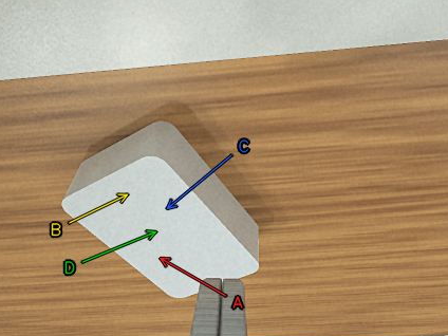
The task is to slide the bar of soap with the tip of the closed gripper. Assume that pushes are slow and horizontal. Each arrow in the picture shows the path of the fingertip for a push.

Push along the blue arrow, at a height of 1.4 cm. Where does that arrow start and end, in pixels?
From (231, 155) to (167, 208)

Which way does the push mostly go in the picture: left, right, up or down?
left

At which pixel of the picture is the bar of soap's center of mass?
(171, 218)

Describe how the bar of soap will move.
It slides, and turns counterclockwise by about 15° (seen from above).
